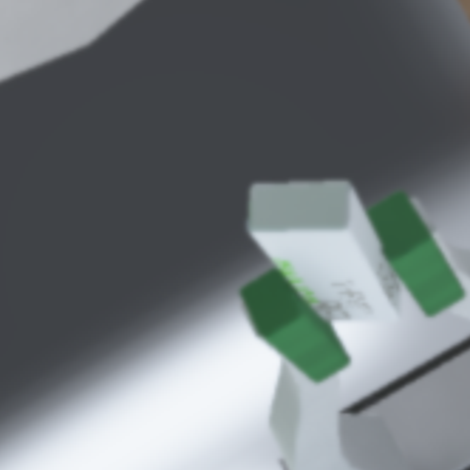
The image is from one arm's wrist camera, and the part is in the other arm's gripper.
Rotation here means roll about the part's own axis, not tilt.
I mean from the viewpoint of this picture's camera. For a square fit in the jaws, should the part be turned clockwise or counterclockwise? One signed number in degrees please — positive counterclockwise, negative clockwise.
+31
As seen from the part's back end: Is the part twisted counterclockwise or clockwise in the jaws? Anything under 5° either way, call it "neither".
counterclockwise
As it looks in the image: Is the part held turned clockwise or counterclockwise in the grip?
clockwise
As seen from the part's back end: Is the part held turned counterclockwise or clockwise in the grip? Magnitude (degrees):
counterclockwise, 31°
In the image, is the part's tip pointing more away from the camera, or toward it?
toward
